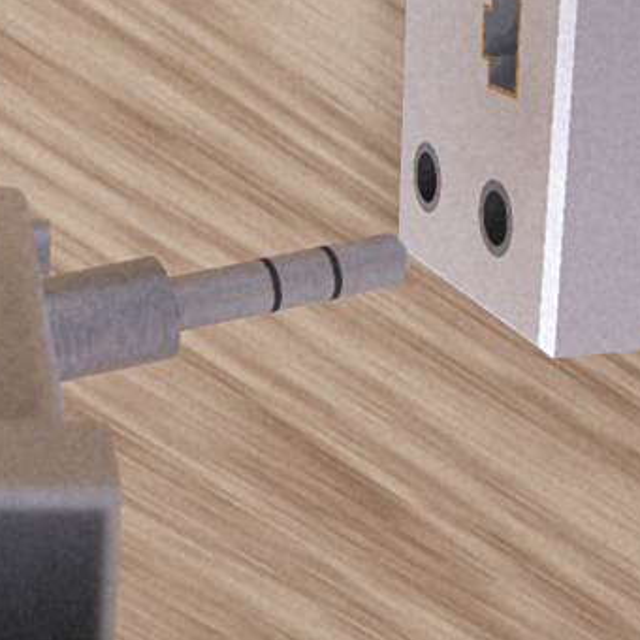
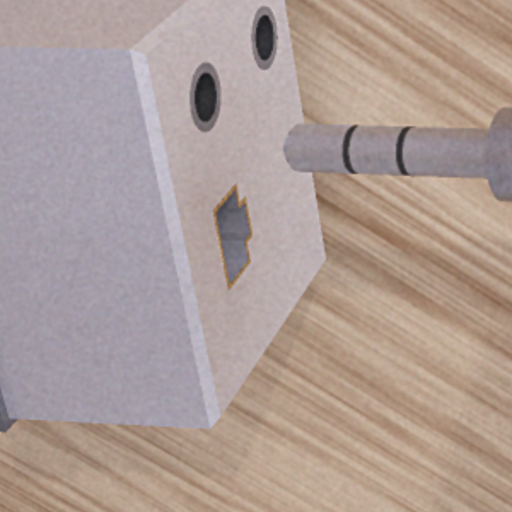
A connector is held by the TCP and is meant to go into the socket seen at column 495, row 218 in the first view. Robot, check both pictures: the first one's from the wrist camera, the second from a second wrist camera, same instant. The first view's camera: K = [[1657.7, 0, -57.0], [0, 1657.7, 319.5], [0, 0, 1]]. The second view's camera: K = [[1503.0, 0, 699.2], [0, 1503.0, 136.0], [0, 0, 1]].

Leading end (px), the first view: (399, 257)
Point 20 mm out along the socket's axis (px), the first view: (341, 232)
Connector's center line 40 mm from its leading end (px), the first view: (76, 324)
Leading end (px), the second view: (292, 147)
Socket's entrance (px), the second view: (205, 97)
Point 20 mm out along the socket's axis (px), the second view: (342, 100)
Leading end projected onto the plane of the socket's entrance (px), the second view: (163, 143)
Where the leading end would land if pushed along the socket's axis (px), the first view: (546, 244)
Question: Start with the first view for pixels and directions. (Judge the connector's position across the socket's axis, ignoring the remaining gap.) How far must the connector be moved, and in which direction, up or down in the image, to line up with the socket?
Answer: 3.7 mm up
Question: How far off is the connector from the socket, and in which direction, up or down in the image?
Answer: 3.7 mm down
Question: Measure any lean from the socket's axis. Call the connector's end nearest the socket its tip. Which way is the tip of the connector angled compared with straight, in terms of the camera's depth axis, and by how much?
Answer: Away from the camera, 6°
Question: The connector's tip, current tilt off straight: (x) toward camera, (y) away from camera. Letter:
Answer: y
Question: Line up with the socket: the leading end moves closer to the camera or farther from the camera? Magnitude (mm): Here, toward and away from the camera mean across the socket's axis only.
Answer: Farther, 13.3 mm
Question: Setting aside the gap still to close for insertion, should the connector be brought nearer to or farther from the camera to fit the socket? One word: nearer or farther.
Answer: farther
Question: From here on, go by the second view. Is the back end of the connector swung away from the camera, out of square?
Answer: No
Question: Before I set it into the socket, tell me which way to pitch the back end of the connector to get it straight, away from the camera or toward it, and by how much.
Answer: Away from the camera by 9°
